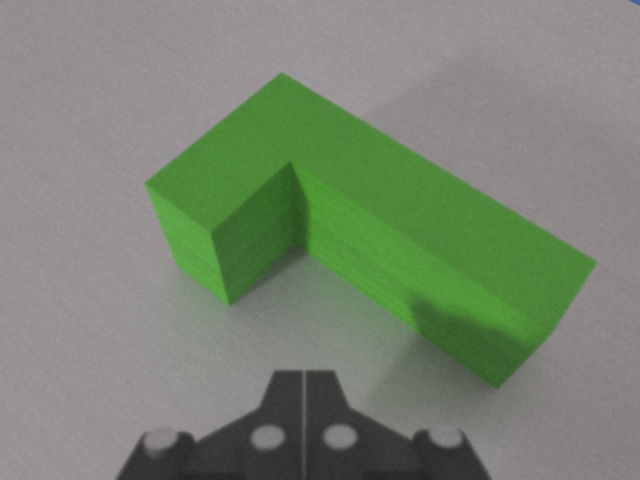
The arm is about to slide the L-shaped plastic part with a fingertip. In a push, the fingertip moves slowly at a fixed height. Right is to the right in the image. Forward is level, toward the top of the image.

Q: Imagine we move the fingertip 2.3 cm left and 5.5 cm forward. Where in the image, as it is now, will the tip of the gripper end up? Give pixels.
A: [207, 178]

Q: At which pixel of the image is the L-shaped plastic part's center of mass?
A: [351, 225]

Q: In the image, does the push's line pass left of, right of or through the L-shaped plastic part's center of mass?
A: Left of it

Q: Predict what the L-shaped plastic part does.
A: It slides, and turns clockwise by about 35° (seen from above).
